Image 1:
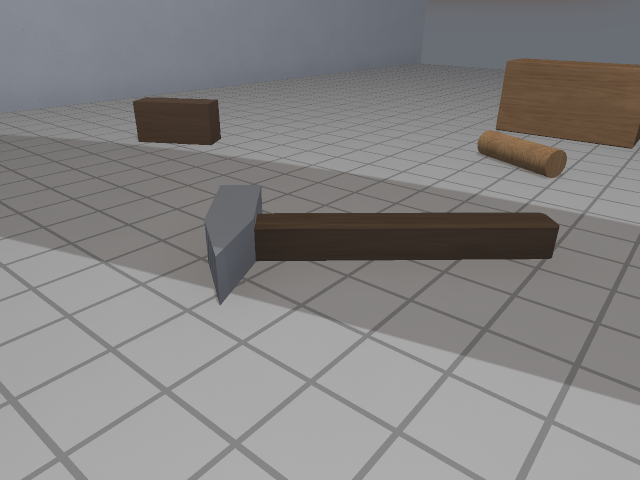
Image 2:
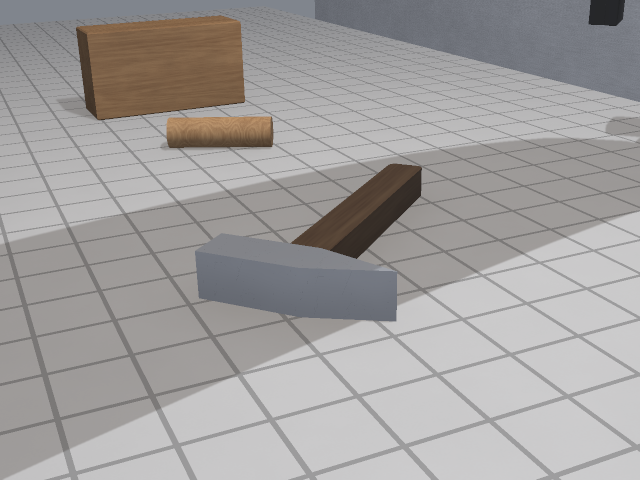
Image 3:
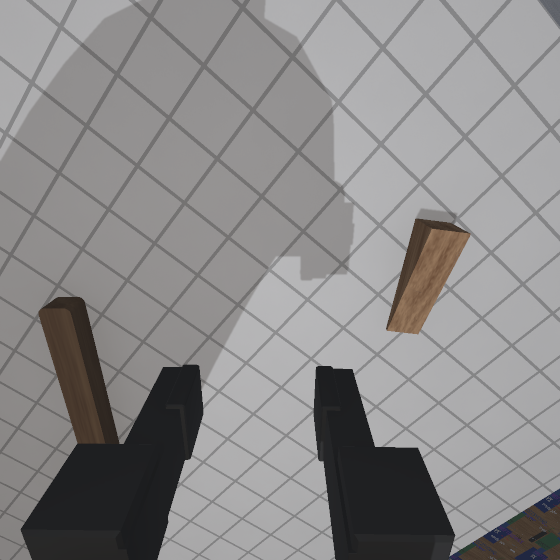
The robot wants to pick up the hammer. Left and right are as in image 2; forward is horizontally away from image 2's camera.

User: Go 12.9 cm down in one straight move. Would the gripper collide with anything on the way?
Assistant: Yes
